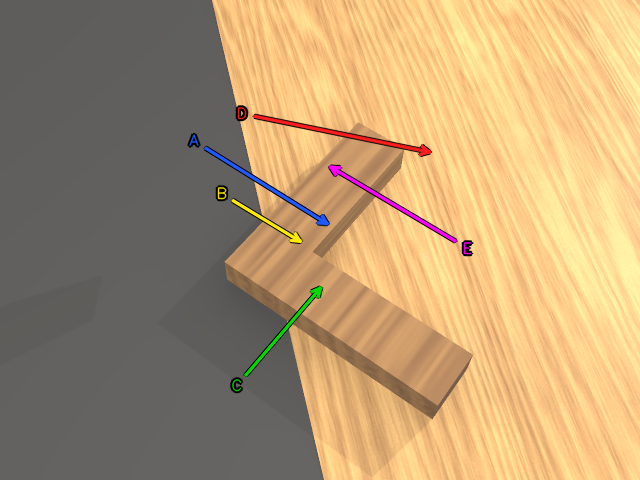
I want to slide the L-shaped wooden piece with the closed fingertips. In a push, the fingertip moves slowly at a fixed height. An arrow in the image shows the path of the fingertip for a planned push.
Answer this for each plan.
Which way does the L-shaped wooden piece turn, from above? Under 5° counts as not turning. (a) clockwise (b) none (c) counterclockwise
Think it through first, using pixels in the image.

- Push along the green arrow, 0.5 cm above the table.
Center of mass: (340, 262)
Path: (245, 374) to (320, 288)
The line of the push goes through the center of mass.
That leaves almost no lever to turn it.
Answer: b
